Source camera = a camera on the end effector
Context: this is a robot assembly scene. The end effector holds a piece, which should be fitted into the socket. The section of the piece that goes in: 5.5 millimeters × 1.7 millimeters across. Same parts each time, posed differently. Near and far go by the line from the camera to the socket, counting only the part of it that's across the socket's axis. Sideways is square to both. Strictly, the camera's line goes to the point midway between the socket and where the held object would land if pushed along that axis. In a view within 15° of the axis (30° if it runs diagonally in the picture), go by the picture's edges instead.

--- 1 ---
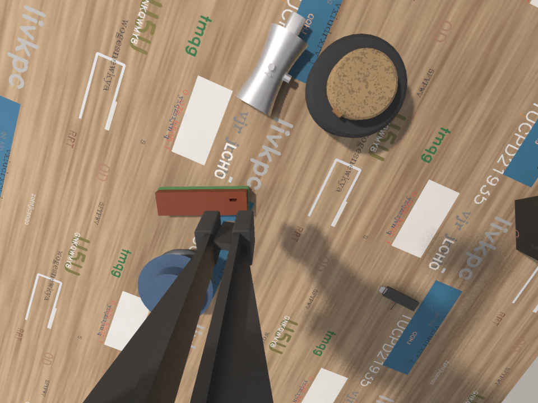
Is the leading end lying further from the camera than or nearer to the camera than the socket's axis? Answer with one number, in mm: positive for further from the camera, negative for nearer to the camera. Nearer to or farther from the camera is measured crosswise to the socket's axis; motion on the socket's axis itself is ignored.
-6.8

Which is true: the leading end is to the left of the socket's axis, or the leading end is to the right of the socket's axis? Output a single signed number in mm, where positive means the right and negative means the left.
+4.7

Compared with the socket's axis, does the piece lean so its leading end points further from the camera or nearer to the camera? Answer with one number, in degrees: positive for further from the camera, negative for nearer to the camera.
+4

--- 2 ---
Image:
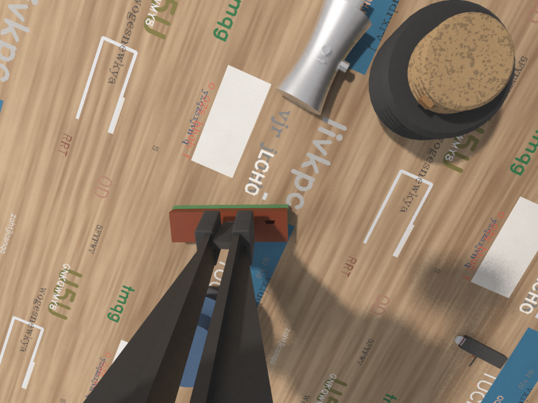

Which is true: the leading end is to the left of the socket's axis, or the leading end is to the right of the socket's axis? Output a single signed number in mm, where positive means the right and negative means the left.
-20.0

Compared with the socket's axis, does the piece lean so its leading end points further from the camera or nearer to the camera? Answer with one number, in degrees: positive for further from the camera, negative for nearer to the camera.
0

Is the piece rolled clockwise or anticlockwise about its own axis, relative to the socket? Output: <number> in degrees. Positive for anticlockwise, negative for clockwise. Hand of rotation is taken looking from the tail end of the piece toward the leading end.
-4

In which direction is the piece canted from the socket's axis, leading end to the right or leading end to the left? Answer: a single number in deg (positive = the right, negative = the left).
0

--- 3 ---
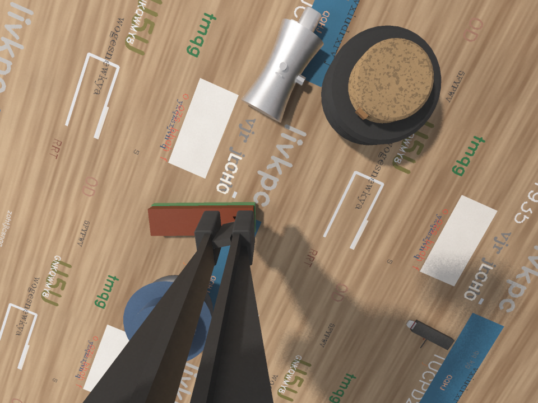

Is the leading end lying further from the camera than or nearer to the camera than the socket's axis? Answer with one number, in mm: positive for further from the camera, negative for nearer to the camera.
-3.4

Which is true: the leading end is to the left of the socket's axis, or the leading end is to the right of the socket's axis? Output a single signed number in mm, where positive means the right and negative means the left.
-1.5

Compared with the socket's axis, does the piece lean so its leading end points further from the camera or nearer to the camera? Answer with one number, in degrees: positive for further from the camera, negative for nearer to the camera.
+2

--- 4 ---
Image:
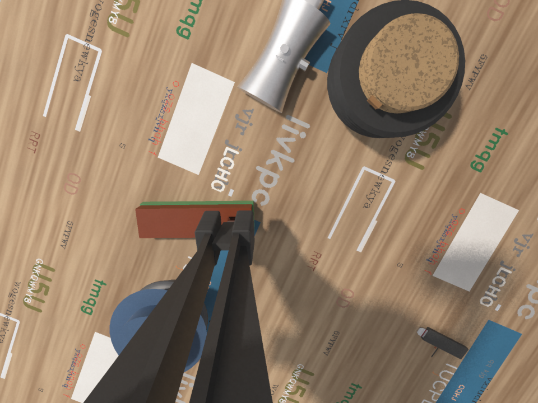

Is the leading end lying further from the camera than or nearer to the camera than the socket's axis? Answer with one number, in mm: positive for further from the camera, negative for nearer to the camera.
+0.1

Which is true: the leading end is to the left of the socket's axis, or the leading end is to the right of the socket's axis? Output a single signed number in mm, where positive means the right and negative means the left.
0.0

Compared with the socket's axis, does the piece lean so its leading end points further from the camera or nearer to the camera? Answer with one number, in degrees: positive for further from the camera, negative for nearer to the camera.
0

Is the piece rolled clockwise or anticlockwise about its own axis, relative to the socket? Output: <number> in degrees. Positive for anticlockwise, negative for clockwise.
0

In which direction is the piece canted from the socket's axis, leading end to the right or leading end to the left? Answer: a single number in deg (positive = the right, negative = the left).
0

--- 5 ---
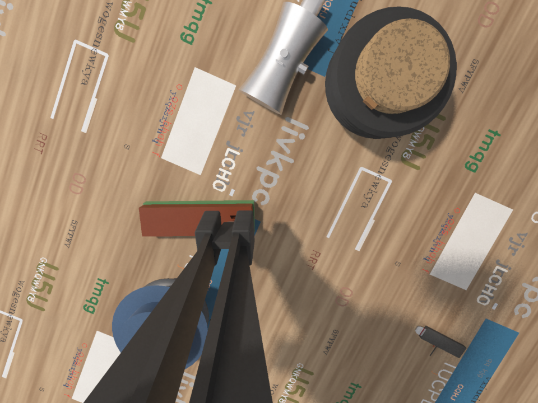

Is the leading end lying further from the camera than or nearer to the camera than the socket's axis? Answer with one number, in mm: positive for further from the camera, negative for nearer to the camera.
0.0

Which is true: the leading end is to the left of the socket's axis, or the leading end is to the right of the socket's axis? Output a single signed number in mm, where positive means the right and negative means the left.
0.0

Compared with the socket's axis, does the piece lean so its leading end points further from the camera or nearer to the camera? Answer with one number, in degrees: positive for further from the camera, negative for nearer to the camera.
0

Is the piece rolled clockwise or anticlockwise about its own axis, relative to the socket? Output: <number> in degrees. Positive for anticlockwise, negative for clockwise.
0

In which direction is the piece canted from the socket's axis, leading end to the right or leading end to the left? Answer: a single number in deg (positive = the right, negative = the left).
0

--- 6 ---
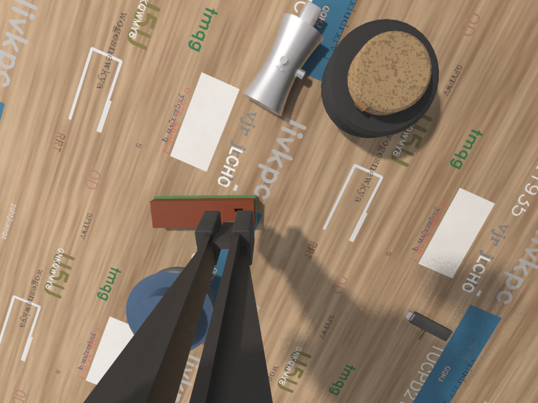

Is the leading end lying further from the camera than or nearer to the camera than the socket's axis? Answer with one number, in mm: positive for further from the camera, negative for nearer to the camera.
-0.1

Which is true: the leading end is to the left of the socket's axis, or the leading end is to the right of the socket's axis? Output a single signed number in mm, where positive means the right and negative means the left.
0.0

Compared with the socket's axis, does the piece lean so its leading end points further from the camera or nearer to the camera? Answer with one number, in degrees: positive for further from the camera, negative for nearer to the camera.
0

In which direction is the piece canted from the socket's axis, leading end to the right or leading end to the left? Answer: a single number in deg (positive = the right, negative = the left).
0

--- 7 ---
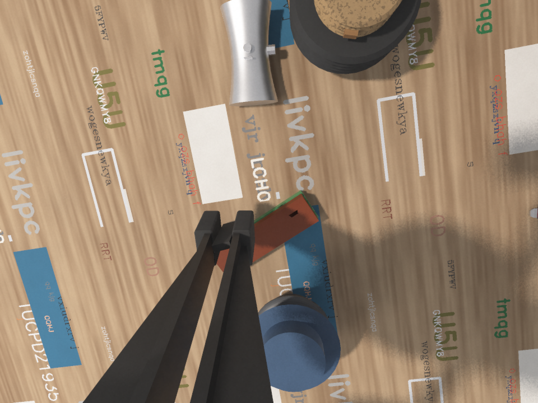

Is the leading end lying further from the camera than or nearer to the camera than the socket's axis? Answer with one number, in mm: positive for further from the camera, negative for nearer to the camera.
+6.8

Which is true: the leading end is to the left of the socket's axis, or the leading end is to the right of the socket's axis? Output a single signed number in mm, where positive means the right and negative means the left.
-33.6

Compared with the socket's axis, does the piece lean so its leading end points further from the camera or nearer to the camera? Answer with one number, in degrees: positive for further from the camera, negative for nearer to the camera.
-2

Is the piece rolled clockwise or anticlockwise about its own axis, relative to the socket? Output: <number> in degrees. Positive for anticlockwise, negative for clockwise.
-19

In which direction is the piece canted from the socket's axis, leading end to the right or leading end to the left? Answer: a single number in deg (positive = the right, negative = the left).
0

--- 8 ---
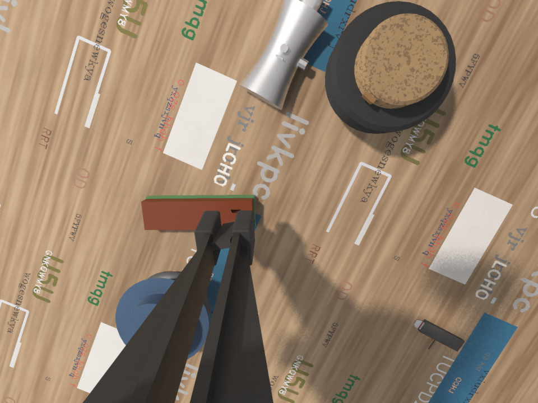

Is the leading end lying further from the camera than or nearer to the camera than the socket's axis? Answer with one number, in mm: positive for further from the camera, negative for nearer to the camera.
+2.2

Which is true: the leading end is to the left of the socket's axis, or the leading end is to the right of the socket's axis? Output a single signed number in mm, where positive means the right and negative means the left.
+1.3

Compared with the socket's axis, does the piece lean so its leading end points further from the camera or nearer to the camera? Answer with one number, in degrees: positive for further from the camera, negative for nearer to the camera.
+1

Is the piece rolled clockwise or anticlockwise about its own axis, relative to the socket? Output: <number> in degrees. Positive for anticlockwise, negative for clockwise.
+9

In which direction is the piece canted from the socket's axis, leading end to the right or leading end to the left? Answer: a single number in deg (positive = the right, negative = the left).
0
